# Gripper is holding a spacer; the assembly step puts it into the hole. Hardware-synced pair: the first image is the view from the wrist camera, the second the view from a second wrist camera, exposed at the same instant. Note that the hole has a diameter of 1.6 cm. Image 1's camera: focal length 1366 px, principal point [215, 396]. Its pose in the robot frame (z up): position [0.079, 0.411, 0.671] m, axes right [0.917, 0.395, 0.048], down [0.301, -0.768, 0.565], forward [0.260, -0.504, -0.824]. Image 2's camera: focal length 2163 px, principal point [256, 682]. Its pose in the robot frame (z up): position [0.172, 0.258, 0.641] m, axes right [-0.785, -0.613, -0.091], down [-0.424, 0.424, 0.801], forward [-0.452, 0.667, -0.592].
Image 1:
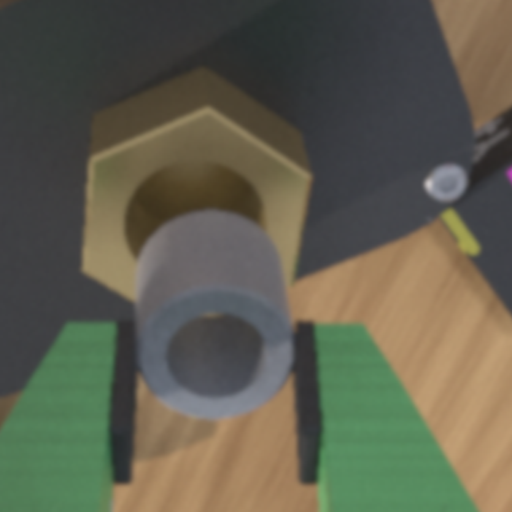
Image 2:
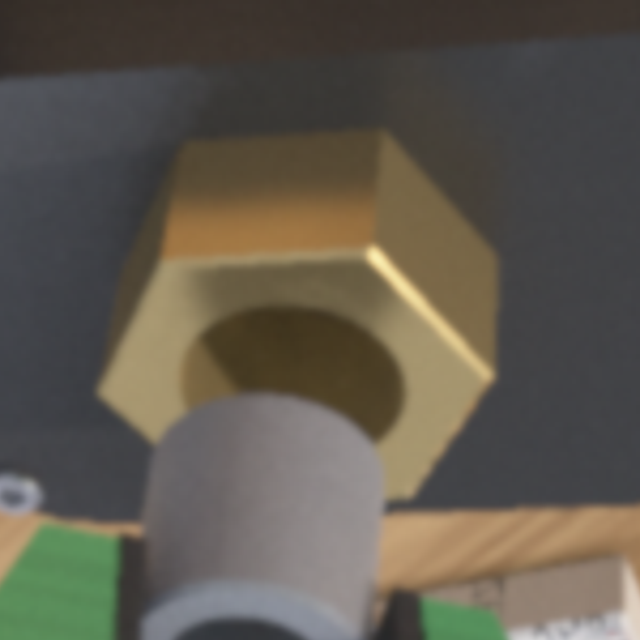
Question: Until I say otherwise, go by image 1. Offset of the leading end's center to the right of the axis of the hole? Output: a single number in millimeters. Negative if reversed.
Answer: 1.1
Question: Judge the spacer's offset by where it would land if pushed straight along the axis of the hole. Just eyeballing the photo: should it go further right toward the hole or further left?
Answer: It should go further left.
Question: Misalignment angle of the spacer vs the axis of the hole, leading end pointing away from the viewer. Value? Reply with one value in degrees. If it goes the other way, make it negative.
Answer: 0
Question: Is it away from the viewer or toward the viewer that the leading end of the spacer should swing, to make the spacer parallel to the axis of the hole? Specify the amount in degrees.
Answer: 0°
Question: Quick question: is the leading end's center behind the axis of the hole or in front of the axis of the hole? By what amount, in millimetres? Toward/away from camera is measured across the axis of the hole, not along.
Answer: Behind, 1.2 mm
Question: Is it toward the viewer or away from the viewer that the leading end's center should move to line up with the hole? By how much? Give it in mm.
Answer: Toward, 1.2 mm
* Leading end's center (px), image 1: [209, 276]
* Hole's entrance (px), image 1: [195, 226]
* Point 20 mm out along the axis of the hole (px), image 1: [202, 318]
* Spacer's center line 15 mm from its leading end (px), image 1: [216, 352]
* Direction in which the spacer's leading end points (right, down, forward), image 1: [-0.05, -0.57, 0.82]
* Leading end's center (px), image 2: [267, 476]
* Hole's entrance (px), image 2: [292, 389]
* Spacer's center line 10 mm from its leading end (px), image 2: [254, 593]
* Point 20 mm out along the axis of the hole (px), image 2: [266, 613]
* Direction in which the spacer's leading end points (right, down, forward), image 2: [0.09, -0.80, 0.59]
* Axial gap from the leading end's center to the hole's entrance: 9.5 mm
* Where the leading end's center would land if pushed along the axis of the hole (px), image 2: [280, 374]
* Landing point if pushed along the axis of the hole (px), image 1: [205, 234]
